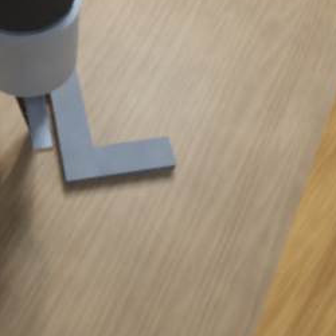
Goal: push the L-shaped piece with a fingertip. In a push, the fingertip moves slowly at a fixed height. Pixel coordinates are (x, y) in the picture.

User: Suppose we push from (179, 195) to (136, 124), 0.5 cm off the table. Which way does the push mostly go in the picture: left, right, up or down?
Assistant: up

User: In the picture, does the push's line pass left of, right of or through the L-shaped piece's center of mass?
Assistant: Right of it

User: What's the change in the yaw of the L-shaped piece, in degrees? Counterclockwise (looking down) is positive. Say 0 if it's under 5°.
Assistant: 35
